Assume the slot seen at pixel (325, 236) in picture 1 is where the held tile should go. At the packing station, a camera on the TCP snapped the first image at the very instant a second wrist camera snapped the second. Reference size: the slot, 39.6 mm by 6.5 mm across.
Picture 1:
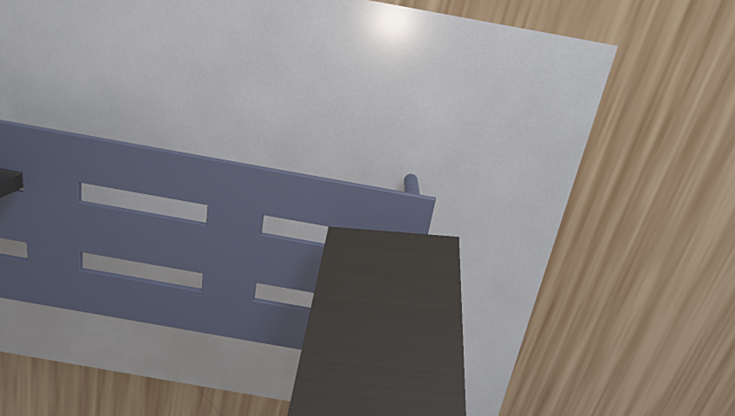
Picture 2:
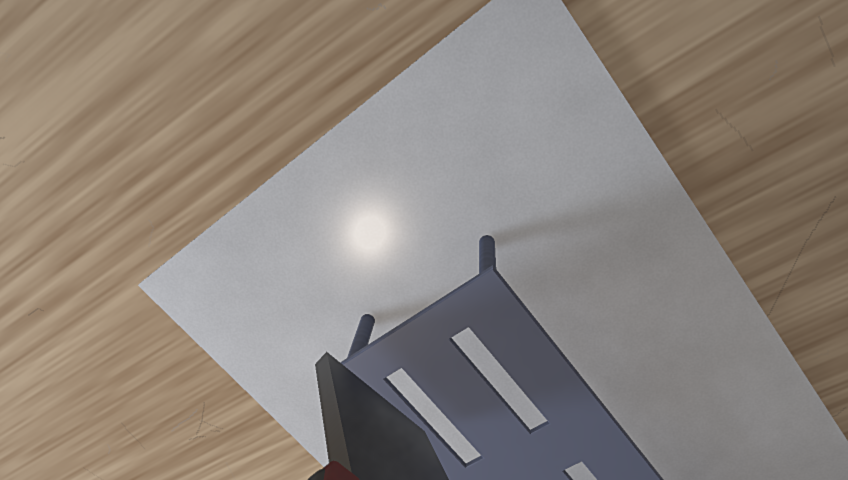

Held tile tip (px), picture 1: (392, 236)
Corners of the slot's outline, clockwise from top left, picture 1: (262, 215), (390, 237), (386, 257), (260, 234)
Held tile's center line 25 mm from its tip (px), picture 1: (386, 306)
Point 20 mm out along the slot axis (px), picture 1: (316, 265)
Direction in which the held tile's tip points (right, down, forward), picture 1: [0.10, -0.68, 0.73]
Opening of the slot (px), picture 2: (434, 419)
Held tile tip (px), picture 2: (371, 398)
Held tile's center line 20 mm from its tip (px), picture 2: (382, 430)
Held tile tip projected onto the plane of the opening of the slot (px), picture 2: (375, 384)
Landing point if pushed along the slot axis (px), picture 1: (392, 228)
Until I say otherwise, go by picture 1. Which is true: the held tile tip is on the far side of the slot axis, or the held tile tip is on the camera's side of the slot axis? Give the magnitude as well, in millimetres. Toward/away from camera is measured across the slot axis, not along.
6 mm to the camera's side
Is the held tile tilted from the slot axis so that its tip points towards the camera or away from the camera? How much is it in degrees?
23° towards
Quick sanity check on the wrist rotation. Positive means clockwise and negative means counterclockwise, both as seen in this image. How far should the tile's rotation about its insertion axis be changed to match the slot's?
7°
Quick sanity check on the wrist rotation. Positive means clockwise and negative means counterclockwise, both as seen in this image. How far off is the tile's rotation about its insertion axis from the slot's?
-7°
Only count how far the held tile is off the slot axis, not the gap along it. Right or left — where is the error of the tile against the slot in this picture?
Right
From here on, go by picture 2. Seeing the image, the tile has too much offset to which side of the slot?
The left
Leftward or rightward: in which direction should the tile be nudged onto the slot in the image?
Rightward
